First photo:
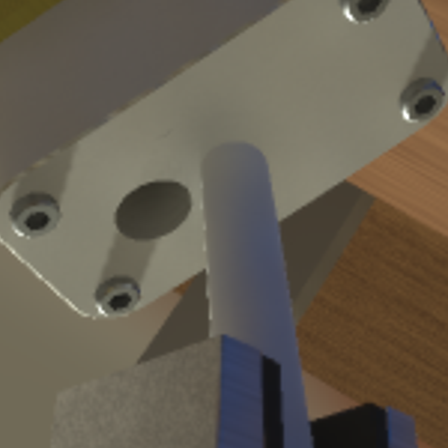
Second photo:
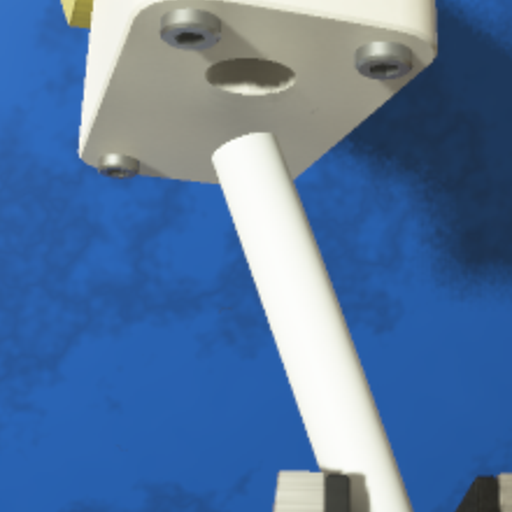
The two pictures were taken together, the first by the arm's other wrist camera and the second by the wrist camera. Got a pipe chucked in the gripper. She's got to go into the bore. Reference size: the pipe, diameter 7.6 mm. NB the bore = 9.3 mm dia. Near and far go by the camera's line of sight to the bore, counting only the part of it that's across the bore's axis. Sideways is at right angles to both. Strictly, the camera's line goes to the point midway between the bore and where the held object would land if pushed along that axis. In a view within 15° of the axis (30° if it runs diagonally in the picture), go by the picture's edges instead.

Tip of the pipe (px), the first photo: (234, 171)
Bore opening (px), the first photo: (153, 210)
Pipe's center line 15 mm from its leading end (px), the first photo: (243, 246)
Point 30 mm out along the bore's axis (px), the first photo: (242, 412)
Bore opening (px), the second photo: (250, 77)
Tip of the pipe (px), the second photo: (244, 148)
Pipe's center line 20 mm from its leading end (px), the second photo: (305, 316)
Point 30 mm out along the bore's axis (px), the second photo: (238, 374)
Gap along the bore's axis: 4 mm
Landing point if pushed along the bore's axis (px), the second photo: (246, 115)
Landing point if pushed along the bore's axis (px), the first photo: (221, 148)
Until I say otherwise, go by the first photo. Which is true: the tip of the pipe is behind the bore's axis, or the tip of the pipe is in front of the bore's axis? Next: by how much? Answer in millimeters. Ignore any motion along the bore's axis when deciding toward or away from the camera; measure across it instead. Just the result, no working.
4 mm in front
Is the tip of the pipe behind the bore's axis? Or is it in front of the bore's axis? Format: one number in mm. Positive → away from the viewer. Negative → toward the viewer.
-4
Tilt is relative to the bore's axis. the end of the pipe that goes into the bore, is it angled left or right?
right
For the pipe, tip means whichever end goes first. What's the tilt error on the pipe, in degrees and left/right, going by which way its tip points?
11° right
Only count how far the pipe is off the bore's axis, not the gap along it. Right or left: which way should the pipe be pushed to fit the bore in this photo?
It should be pushed to the left.
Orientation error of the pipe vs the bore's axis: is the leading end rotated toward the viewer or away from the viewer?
Away
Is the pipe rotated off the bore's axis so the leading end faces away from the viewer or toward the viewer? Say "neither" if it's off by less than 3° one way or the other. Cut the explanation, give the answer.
Away
